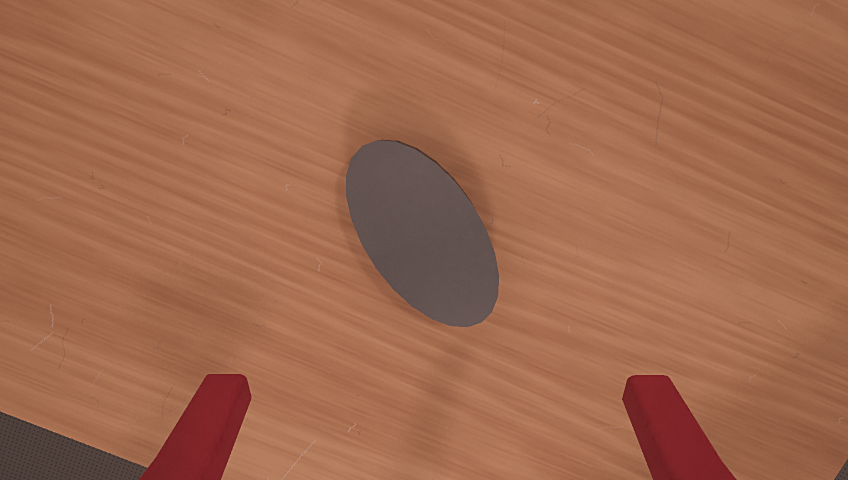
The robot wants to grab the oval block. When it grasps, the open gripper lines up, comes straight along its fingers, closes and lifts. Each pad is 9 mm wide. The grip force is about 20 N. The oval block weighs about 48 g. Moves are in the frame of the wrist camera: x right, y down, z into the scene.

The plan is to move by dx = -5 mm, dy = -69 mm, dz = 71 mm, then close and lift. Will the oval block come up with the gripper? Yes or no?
No

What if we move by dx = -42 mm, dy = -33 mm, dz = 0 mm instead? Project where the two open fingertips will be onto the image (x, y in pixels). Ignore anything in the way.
(74, 248) and (446, 247)

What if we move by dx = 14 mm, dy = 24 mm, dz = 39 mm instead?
(335, 431) and (623, 432)

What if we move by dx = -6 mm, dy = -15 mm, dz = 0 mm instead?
(225, 326) and (599, 327)

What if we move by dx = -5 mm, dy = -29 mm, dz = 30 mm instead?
(264, 262) and (567, 262)
